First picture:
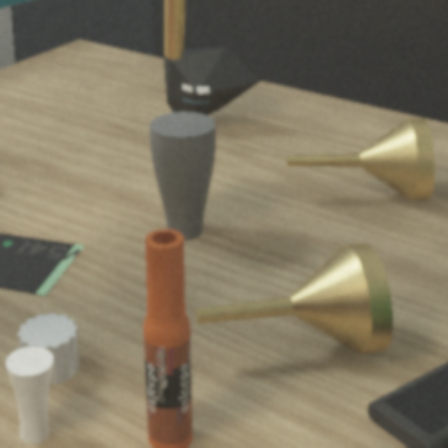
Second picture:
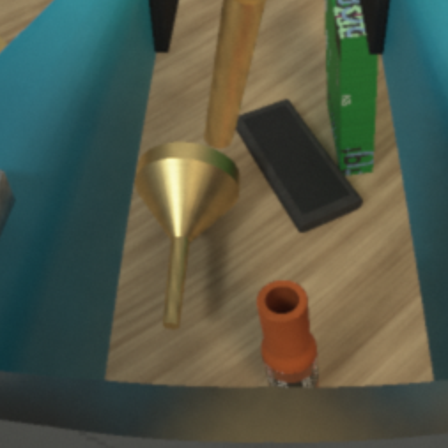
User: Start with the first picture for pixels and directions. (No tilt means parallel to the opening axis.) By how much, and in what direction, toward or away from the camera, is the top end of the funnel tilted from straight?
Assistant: 13.0° toward the camera
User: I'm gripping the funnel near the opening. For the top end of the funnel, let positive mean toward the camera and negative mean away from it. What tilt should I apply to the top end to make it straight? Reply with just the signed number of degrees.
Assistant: -13.0
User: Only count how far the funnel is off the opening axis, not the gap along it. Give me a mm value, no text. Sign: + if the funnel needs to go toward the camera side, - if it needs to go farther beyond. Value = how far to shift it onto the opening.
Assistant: 11.8
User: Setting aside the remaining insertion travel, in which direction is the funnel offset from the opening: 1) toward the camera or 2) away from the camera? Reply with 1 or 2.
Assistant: 2
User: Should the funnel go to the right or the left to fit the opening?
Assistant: It should go to the left.
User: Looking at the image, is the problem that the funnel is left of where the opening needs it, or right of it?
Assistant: It's right of it.
